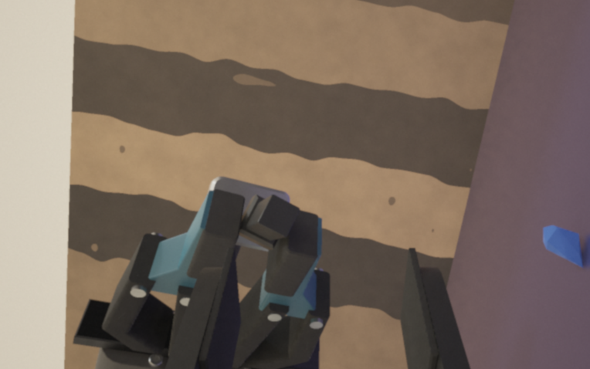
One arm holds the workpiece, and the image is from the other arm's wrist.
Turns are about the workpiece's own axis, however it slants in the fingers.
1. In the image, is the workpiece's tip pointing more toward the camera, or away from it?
Toward
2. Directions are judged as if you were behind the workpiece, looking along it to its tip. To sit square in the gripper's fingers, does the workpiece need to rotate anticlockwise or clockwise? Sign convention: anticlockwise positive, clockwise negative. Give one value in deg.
-13
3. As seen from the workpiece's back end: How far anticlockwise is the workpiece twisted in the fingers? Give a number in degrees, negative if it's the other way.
+13
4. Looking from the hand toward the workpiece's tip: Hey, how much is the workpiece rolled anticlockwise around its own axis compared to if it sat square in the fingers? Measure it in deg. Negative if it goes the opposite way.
+13
